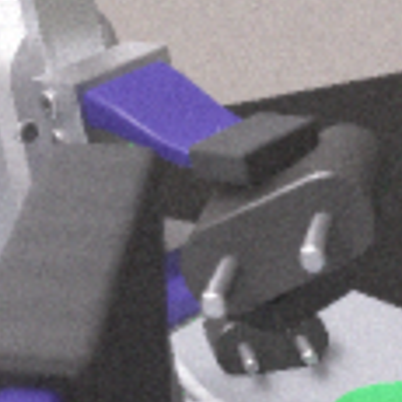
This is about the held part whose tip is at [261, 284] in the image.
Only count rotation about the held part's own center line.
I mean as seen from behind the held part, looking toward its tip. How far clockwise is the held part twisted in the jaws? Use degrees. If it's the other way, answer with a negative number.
+15.2
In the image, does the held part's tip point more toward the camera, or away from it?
toward
